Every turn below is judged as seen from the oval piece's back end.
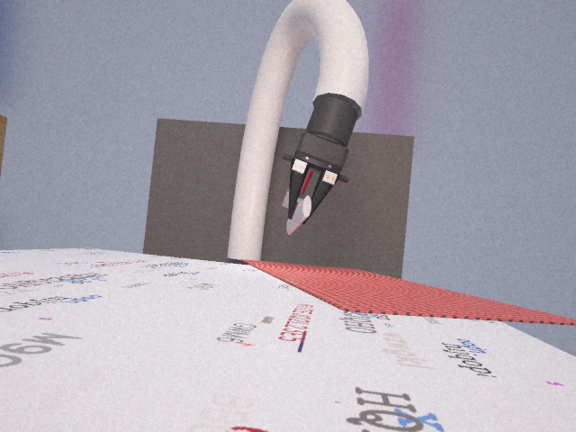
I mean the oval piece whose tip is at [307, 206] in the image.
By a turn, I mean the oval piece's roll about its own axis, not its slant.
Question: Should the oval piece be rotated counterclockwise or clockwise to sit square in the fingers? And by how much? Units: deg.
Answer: 15° counterclockwise

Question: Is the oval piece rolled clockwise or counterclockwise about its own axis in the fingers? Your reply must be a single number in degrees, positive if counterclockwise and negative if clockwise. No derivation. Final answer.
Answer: -15
